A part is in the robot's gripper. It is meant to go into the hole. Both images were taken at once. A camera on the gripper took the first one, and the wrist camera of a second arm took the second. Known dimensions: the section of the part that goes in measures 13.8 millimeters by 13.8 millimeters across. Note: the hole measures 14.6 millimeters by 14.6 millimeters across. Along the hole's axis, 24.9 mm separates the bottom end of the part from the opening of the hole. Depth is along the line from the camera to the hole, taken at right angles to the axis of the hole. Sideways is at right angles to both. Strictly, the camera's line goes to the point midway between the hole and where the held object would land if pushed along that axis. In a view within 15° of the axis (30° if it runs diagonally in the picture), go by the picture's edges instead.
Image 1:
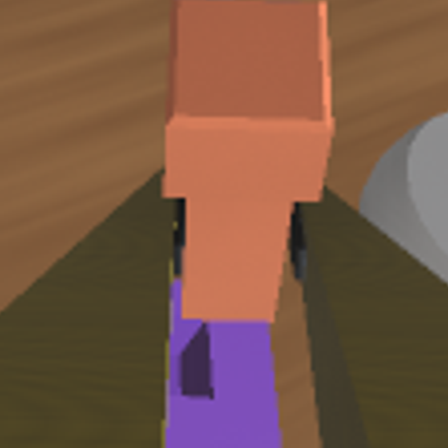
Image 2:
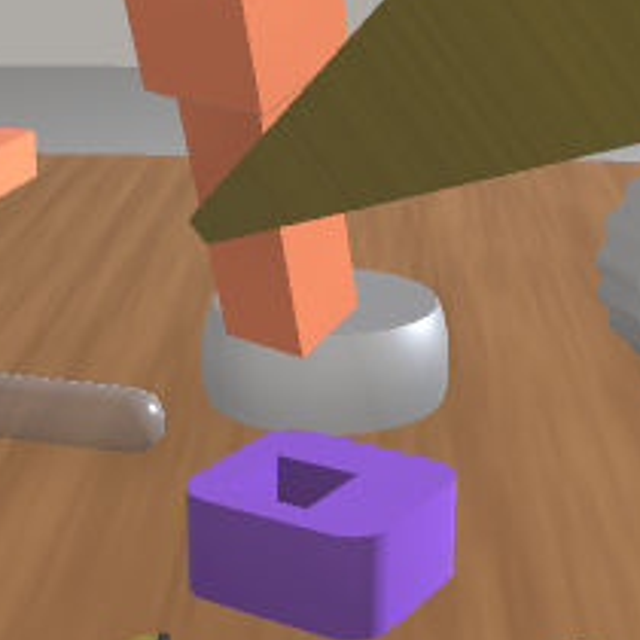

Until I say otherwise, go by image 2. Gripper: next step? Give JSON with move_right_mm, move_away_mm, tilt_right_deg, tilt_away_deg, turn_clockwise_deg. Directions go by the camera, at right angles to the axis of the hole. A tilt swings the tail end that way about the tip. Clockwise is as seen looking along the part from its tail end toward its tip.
{"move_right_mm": -0.1, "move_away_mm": -0.9, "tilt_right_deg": 8, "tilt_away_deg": 17, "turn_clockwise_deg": -4}
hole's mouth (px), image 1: (169, 353)
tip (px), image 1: (227, 279)
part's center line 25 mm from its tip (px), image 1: (235, 196)
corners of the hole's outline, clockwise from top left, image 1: (126, 308), (207, 317), (213, 398), (128, 391)
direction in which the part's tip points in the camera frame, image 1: [-0.03, 0.64, 0.77]
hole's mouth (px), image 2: (291, 480)
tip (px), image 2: (292, 321)
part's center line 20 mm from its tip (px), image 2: (271, 204)
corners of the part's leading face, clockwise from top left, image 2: (226, 335), (282, 285), (357, 307), (303, 359)
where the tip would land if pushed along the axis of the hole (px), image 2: (292, 478)
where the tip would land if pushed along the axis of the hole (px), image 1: (174, 351)
